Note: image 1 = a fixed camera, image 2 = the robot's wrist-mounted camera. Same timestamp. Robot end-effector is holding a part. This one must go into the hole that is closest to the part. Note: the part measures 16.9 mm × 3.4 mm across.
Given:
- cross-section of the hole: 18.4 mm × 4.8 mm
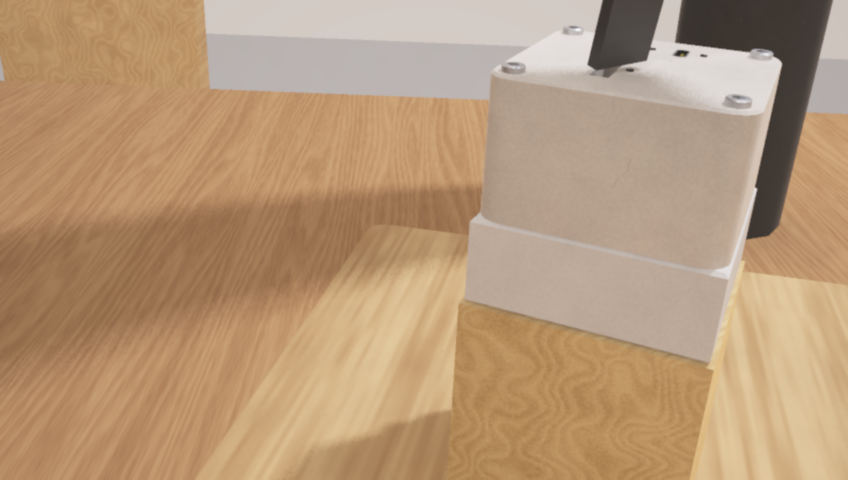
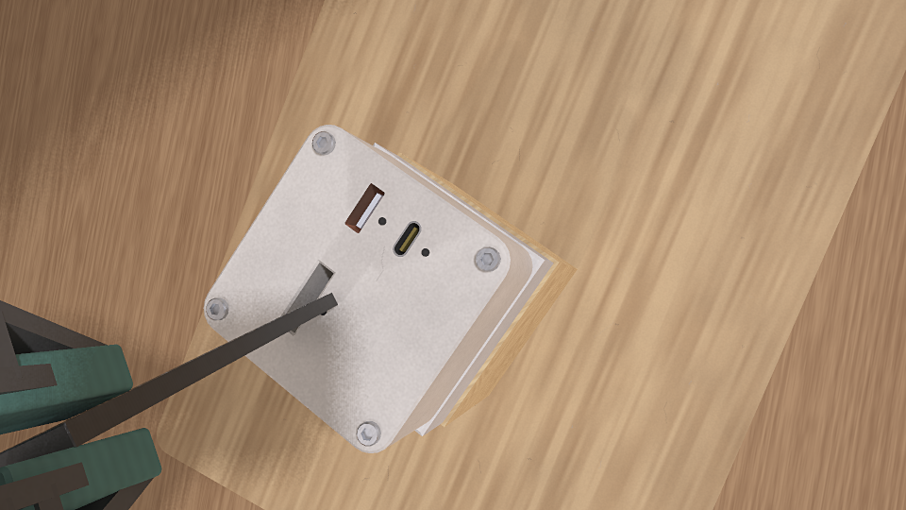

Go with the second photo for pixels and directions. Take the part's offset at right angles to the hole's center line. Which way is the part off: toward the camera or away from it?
Toward the camera, 1.1 mm.
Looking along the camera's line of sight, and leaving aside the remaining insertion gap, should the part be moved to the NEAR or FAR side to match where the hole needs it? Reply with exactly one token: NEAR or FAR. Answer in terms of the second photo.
FAR
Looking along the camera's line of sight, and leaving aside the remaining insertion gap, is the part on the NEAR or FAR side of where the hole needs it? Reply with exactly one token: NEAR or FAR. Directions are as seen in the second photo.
NEAR
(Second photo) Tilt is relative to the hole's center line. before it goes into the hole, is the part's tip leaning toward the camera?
no
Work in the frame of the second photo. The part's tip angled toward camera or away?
away
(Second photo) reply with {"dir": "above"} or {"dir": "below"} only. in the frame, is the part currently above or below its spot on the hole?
{"dir": "below"}
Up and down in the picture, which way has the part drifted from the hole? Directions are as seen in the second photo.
Down
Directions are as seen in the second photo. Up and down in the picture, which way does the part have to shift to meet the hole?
Up
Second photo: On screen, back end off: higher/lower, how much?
Lower, 11°
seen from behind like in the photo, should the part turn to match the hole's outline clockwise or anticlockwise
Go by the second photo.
anticlockwise
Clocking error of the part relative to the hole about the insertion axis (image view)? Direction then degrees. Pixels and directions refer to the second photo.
CW 31 deg
